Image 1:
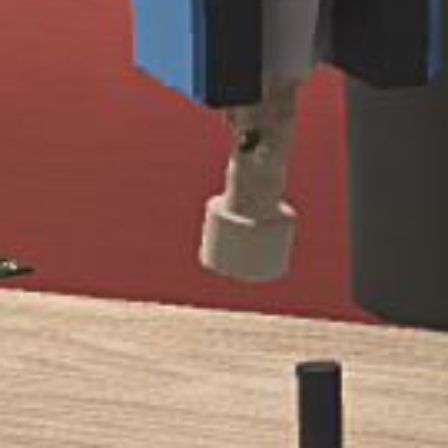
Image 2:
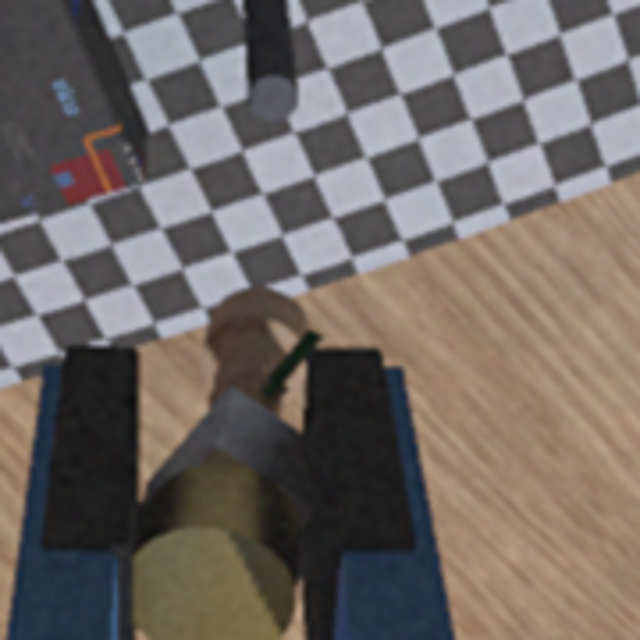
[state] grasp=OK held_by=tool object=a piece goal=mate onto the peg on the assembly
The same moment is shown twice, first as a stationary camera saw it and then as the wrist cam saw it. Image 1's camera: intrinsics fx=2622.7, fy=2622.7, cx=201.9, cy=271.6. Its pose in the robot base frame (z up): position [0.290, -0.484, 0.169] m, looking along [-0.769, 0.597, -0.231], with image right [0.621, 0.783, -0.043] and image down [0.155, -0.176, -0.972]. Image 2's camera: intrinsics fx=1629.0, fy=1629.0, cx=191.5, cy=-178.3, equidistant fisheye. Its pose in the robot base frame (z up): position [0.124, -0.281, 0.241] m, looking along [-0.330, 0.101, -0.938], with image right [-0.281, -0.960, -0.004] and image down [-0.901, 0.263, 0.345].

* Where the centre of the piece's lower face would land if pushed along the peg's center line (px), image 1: (245, 319)
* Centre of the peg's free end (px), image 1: (318, 365)
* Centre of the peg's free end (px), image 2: (273, 99)

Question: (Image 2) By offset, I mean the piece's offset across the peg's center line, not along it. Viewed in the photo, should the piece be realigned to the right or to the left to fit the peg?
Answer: Right

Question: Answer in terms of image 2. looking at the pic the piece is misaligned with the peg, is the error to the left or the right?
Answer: to the left
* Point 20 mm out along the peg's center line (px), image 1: (313, 220)
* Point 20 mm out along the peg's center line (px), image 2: (280, 191)

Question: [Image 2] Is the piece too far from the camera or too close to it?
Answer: Too far from the camera, by 28.3 mm.
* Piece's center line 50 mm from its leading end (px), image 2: (215, 566)
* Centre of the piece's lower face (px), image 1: (243, 264)
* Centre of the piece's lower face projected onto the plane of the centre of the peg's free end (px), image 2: (257, 292)
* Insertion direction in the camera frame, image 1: [0.04, 0.97, 0.23]
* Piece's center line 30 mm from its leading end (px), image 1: (273, 65)

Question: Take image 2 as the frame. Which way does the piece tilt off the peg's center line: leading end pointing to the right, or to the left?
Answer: Right

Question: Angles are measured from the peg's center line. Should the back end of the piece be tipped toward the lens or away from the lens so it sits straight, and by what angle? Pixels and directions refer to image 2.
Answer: Away from the lens, 11°

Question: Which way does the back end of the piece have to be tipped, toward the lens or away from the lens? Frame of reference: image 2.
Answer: Away from the lens
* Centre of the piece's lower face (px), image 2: (259, 331)
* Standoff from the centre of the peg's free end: 8.1 mm

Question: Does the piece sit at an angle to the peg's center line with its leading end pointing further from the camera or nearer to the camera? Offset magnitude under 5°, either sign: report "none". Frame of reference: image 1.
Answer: Further

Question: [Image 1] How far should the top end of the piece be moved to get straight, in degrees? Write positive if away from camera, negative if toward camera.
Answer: +7°

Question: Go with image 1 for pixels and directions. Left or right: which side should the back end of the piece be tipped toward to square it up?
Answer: Left

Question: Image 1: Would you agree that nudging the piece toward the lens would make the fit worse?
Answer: No

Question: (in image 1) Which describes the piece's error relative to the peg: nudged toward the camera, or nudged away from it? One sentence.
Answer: It's nudged away from the camera.

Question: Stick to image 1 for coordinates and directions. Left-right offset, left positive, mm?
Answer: 10.0 mm

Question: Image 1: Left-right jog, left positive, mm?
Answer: -10.0 mm
